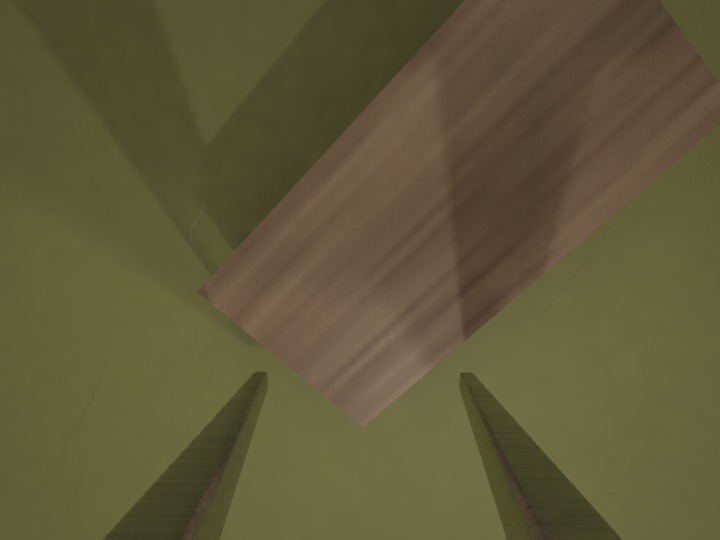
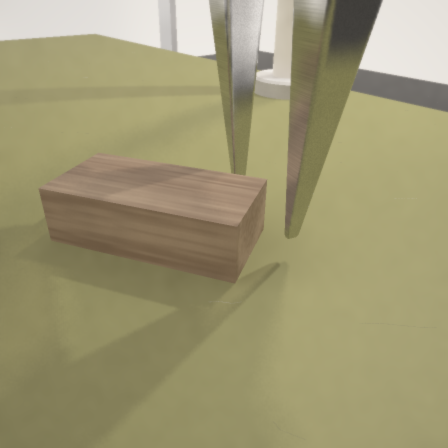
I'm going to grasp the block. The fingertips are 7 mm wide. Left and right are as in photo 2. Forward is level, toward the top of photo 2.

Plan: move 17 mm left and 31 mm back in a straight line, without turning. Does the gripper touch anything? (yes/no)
yes
